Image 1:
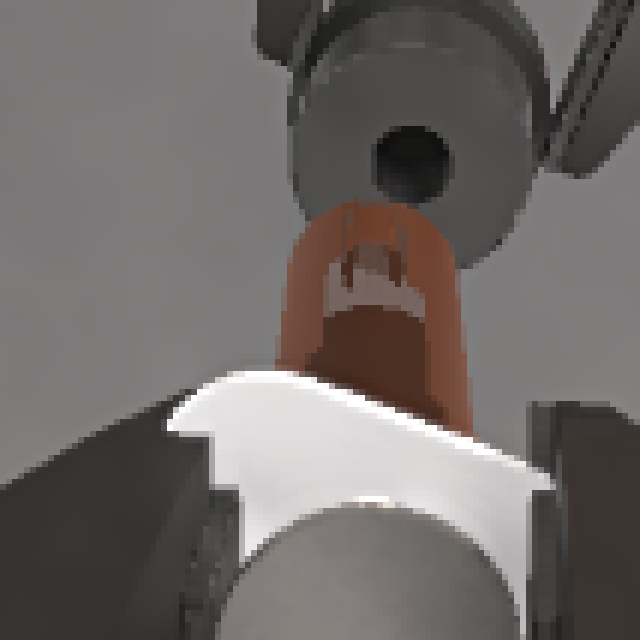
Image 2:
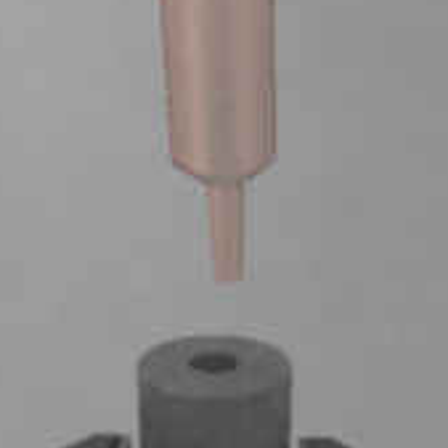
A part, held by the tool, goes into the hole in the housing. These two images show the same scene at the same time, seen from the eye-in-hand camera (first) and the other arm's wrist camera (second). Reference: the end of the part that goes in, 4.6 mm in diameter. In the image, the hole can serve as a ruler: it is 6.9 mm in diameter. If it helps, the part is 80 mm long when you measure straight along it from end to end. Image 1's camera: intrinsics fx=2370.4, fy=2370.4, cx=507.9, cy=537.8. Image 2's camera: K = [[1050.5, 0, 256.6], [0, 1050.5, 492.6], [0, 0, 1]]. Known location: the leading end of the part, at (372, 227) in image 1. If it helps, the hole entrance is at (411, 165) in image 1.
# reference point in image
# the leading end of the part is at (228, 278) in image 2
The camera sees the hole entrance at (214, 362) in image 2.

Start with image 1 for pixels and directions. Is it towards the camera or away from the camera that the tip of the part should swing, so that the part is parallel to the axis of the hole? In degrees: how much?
towards, 3°
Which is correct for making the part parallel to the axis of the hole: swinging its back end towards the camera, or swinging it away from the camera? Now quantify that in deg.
away, 3°
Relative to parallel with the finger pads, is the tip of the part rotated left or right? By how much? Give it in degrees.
left, 3°
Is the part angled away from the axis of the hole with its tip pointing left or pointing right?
left
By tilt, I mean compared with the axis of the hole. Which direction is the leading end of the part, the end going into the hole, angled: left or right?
left
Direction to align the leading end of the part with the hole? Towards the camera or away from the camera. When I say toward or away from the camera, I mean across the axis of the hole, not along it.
towards
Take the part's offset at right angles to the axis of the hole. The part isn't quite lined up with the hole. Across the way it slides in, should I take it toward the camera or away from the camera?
toward
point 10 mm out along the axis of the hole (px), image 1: (405, 200)
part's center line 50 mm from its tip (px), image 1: (370, 446)
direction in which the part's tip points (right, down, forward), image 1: [-0.05, -0.39, 0.92]
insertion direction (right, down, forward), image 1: [0.01, -0.43, 0.90]
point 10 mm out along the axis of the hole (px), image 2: (214, 289)
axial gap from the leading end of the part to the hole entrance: 10 mm
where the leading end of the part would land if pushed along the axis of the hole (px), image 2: (228, 354)
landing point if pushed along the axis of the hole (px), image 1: (379, 189)
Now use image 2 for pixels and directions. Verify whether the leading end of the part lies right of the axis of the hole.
yes
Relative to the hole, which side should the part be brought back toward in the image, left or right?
Left
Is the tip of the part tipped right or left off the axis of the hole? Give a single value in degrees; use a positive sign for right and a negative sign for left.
2
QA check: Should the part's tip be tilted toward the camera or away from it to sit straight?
The tip should be tilted 3° toward the camera.
